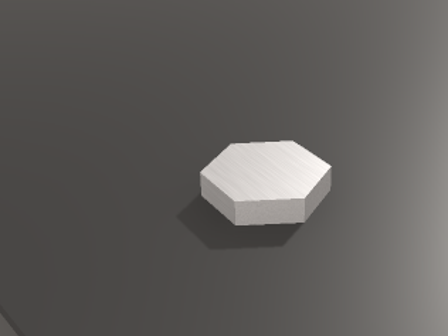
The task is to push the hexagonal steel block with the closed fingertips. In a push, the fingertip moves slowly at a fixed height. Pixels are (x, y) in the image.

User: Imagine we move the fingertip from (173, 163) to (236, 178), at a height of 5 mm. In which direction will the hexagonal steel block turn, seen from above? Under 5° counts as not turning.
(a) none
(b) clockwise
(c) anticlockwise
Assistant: a
